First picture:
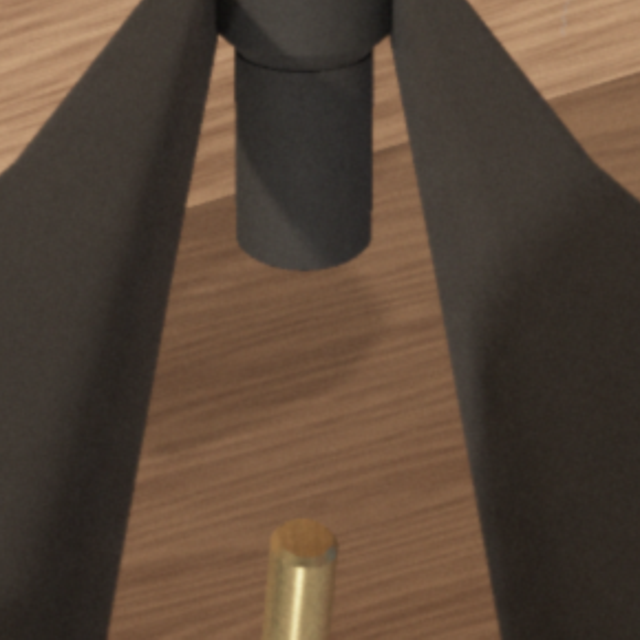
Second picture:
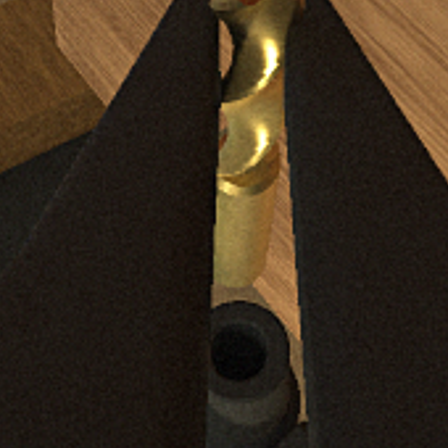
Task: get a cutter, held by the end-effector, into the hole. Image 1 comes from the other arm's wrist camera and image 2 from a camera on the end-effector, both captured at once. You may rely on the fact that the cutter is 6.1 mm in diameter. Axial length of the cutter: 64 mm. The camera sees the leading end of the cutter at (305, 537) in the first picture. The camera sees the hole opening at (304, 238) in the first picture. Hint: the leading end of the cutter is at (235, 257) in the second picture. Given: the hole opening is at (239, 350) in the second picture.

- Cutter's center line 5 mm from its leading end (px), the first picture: (300, 587)
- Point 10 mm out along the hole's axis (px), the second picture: (237, 321)
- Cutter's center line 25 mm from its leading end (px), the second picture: (242, 173)
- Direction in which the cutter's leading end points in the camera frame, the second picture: [-0.02, 0.52, 0.85]
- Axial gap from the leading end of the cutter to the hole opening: 29.0 mm
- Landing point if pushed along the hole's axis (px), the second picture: (239, 349)
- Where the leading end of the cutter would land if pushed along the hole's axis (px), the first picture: (305, 237)
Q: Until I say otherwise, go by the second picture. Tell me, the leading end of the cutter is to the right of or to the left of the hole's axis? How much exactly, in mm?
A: 0.0 mm
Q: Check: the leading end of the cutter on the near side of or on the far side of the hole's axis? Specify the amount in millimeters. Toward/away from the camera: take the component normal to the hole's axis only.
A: 0.1 mm to the far side
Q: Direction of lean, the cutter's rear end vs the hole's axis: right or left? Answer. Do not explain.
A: Right
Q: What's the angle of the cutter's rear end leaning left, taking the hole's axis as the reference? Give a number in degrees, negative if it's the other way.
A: -2
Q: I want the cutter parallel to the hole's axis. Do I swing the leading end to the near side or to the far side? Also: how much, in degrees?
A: 5 degrees to the near side
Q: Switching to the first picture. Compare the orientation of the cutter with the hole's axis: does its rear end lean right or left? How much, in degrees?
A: 5 degrees left
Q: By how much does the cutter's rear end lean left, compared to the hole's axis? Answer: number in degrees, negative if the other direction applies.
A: 5
